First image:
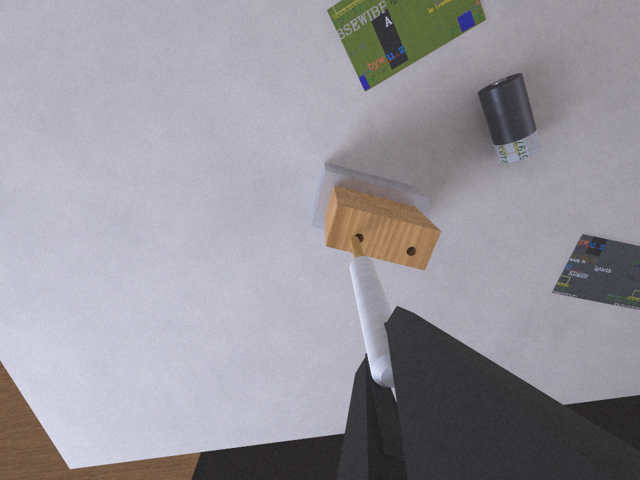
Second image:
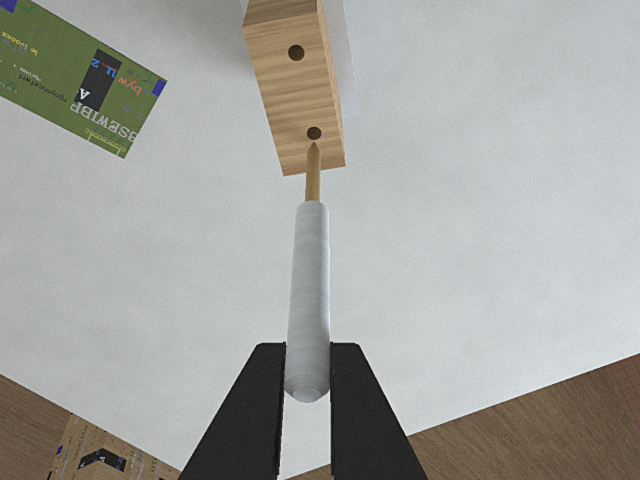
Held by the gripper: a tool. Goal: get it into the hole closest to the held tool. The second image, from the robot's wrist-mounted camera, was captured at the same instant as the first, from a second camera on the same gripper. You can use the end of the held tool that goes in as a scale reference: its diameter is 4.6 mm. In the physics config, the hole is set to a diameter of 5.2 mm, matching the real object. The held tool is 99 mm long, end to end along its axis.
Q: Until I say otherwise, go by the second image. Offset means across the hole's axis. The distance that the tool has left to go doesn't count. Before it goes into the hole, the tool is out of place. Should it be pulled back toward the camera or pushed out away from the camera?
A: Pulled back
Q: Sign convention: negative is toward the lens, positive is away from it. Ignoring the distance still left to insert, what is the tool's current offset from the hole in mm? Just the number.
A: 3
